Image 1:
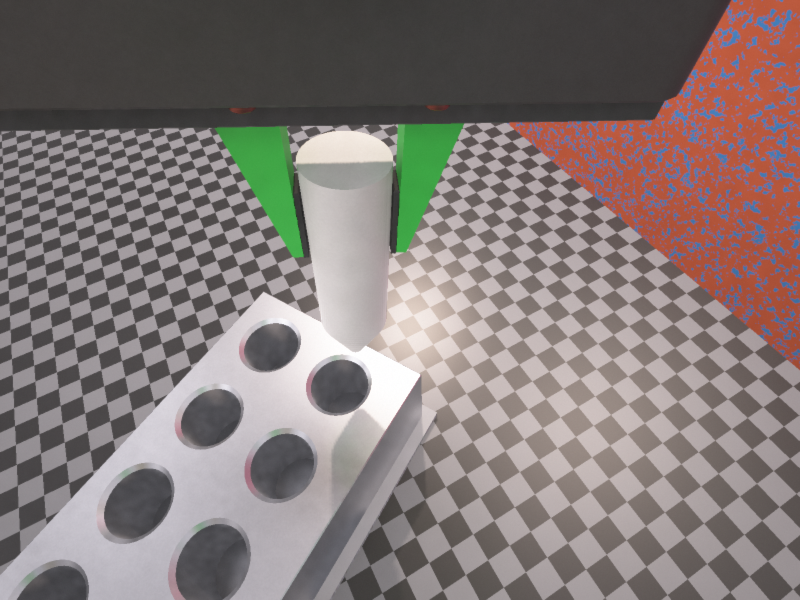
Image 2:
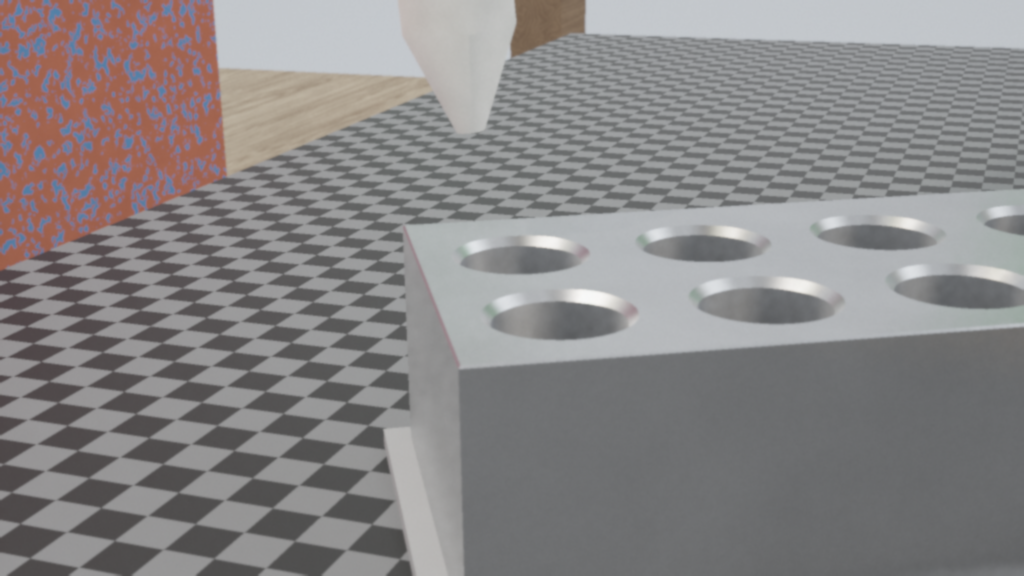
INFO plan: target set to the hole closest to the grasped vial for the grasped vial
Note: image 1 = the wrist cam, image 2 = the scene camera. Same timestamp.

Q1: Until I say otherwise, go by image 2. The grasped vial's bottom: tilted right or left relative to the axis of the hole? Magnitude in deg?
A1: 5 degrees right
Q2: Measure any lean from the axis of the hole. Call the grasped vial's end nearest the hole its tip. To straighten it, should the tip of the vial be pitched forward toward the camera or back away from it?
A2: The tip should be pitched back away from the camera.
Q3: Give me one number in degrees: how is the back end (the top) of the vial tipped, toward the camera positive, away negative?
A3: -2°
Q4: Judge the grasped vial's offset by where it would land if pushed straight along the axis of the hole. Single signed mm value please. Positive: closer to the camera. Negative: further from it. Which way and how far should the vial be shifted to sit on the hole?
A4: 5
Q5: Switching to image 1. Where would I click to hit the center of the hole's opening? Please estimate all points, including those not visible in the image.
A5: [338, 383]
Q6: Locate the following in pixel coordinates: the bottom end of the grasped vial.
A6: [355, 346]
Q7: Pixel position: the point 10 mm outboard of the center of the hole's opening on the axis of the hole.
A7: [335, 373]
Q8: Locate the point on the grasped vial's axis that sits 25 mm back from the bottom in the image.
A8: [353, 306]
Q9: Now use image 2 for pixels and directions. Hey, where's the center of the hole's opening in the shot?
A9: [521, 254]
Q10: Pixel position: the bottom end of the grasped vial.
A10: [470, 131]
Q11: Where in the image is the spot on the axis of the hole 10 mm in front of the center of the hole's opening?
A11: [520, 204]
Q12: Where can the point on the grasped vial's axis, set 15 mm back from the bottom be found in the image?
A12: [461, 53]
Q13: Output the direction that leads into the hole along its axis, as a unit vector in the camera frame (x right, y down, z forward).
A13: [0.01, 0.95, 0.31]
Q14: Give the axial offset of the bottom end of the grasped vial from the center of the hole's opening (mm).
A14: 24
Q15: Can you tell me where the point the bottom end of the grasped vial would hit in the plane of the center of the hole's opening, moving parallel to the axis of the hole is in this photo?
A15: [473, 248]
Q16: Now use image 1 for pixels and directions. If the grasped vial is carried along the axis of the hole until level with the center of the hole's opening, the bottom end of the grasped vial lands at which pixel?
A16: [362, 373]
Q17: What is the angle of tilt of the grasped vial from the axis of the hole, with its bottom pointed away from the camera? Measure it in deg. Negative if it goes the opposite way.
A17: -1
